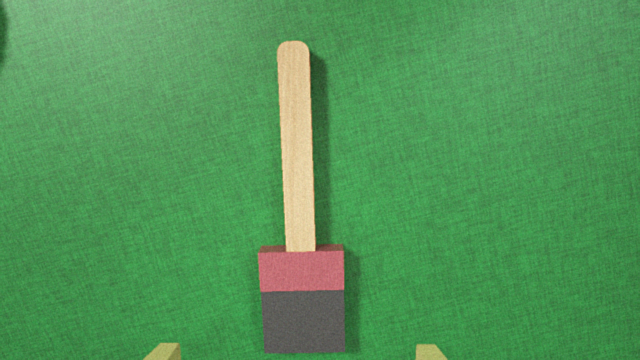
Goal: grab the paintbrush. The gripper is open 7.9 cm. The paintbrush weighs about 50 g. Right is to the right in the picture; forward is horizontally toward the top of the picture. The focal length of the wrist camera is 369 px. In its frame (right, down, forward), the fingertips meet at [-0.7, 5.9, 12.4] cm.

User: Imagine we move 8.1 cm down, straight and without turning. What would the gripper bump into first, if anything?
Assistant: Nothing

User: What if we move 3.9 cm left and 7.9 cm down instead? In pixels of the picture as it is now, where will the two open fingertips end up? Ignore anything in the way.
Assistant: [165, 261] and [309, 262]

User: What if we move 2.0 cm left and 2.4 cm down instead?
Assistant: [153, 317] and [351, 318]

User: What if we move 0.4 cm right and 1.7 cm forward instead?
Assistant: [188, 310] and [429, 311]

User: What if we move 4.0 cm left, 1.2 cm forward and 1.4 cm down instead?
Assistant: [84, 300] and [297, 301]

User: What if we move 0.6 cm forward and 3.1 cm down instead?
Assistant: [207, 295] and [398, 296]

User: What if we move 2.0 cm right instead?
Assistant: [239, 355] and [475, 357]

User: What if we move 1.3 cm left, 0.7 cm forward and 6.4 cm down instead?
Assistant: [202, 261] and [359, 262]
